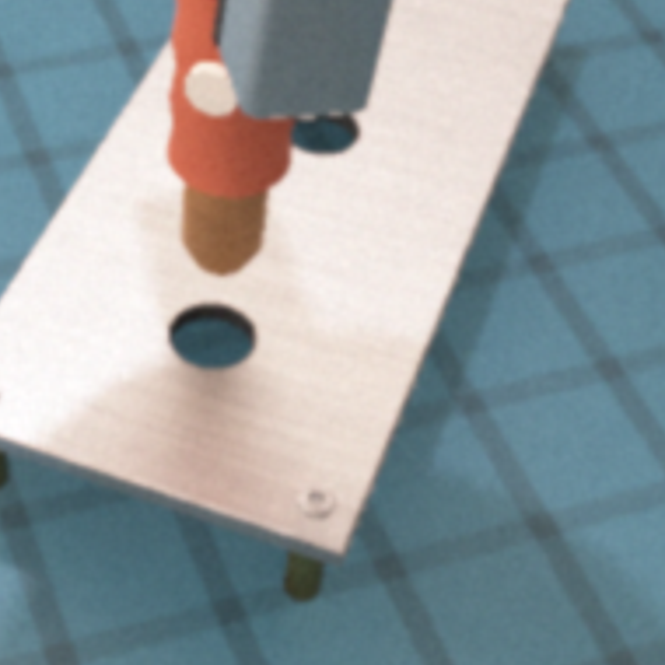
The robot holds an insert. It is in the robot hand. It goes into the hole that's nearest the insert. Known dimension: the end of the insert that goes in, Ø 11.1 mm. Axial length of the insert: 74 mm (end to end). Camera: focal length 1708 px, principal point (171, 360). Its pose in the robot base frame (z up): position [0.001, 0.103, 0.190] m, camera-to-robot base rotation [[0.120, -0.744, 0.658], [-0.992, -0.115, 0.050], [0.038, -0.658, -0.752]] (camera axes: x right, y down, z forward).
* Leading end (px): (220, 255)
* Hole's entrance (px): (212, 335)
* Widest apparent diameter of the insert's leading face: 56 px
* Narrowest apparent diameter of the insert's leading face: 39 px
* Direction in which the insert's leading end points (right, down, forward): [-0.04, 0.66, 0.75]
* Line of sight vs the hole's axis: 42°
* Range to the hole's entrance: 23.1 cm
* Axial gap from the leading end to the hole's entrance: 10 mm
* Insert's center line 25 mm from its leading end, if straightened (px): (232, 112)
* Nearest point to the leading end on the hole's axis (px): (216, 287)
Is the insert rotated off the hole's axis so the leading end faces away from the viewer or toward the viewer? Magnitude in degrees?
0°
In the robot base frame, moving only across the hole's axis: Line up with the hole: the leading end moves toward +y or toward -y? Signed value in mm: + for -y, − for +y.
0
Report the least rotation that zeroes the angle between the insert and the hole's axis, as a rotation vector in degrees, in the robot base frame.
[0, 0, 0]
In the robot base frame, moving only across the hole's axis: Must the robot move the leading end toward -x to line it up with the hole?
Yes
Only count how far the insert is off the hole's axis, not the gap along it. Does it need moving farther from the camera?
No.
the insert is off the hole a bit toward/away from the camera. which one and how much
away, 6 mm
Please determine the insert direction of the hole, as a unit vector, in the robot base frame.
[0.00, 0.00, -1.00]
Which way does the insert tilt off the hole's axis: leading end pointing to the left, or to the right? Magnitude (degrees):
0°
